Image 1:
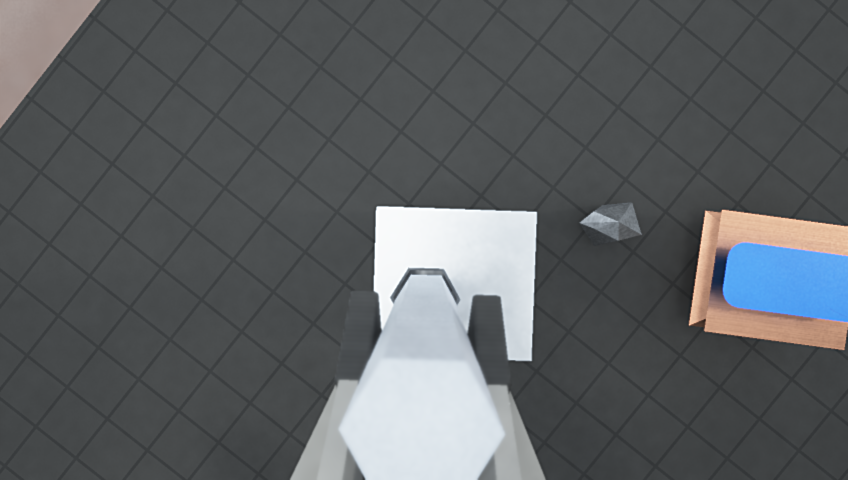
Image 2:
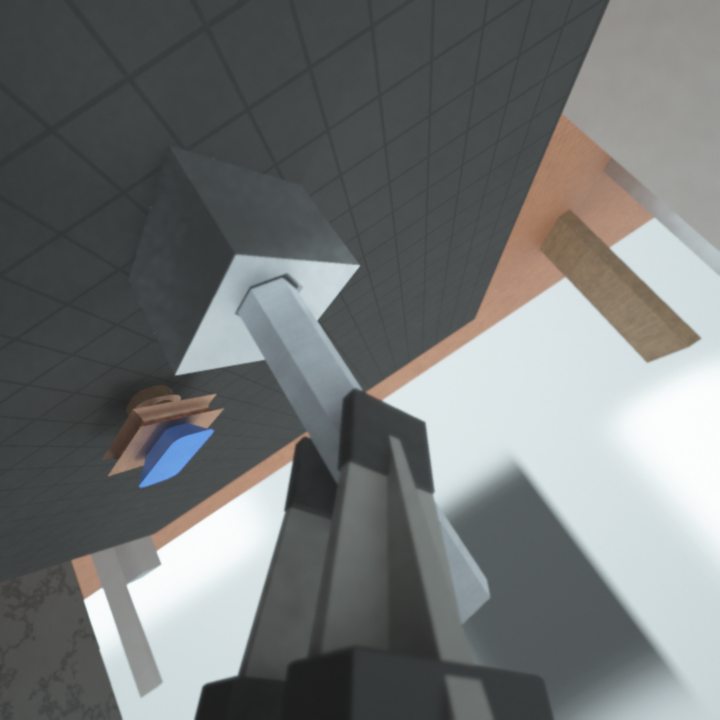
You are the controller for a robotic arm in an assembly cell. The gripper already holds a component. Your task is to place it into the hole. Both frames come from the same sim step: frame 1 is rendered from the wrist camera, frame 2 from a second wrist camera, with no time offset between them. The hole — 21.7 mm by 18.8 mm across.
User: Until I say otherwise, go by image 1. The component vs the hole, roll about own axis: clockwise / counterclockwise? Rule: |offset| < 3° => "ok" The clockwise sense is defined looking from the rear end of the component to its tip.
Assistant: ok
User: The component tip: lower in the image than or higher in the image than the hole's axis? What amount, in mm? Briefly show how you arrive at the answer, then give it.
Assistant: Tip at (425,301), hole at (425,298)
Gap along the axis ≈ 0.2 mm
Pushed straight in, it lands at (425,301)
Its miss has a component of 2.6 px down in the image
Scale that way ≈ 2.96 px/mm
Offset = 2.6 / 2.96 = 0.9 mm
So: 0.9 mm lower
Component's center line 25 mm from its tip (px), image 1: (424,315)
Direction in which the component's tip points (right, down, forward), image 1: [0.00, -0.01, 1.00]
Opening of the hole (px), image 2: (270,299)
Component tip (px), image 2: (268,300)
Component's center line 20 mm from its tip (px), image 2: (298,350)
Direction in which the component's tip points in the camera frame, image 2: [-0.54, -0.80, 0.28]
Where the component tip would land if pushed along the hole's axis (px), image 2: (267,300)
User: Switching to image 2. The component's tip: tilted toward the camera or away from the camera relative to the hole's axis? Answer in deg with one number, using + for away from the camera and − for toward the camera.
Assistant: 0
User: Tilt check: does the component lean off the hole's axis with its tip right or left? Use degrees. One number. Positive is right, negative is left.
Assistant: 0
